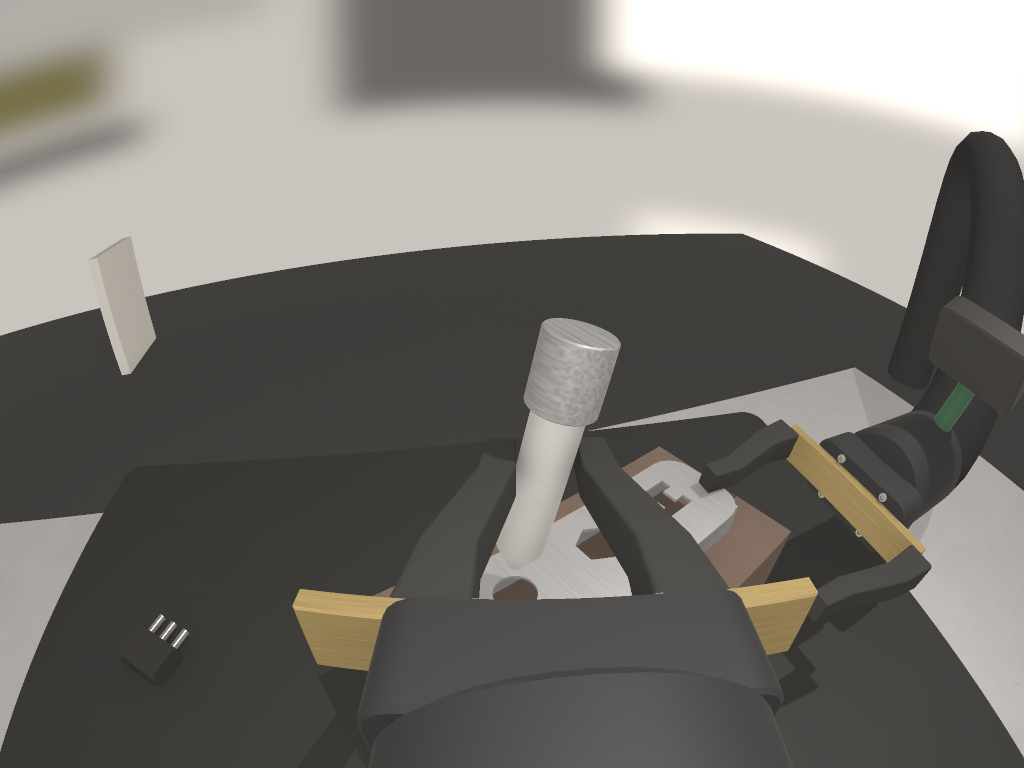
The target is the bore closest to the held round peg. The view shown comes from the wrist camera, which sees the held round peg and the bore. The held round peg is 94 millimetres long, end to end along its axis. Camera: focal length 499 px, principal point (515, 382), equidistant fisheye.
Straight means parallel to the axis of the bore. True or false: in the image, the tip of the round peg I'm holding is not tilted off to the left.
False
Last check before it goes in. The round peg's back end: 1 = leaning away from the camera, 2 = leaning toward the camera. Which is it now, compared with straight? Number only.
1
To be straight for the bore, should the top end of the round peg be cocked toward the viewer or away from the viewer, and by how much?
Toward the viewer, 5°
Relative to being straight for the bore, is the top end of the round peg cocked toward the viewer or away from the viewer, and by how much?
Away from the viewer, 5°
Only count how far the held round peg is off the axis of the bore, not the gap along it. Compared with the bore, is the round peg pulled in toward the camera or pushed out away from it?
Pushed out
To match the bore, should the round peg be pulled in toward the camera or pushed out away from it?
Pulled in
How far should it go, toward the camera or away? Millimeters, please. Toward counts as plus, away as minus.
+1.8 mm
